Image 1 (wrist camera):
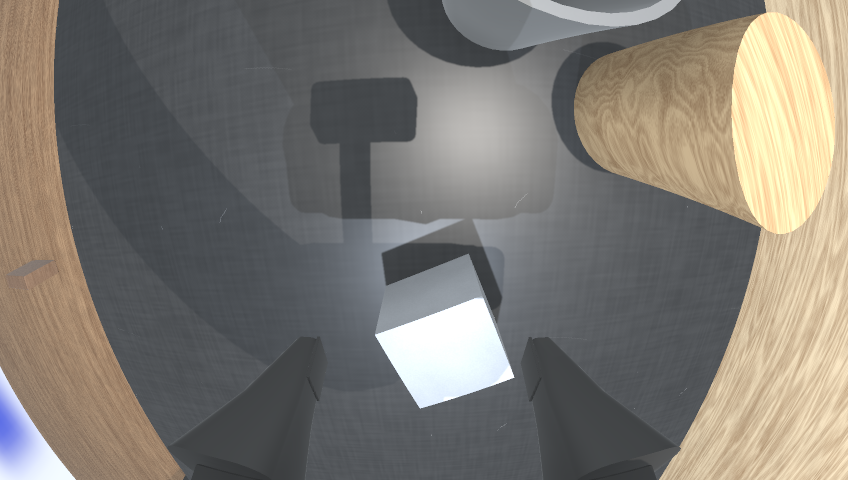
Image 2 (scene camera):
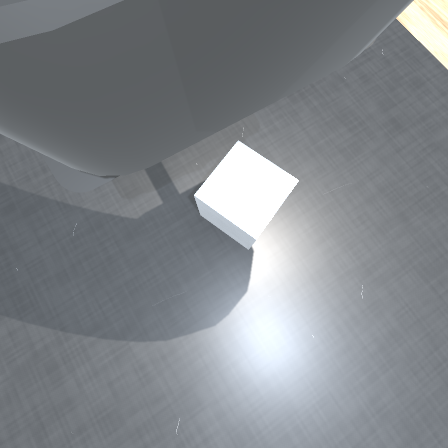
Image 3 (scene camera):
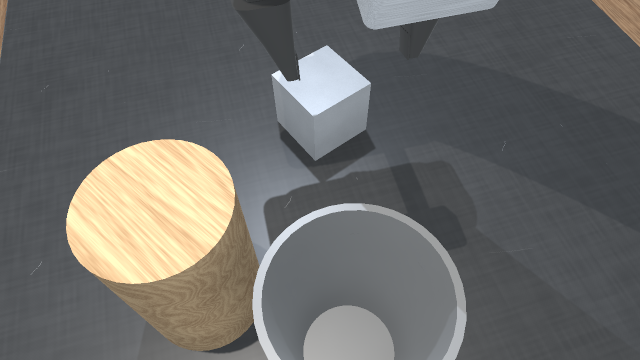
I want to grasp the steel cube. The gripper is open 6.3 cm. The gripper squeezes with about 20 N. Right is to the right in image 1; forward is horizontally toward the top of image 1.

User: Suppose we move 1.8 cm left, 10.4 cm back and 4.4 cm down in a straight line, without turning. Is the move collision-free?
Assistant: Yes
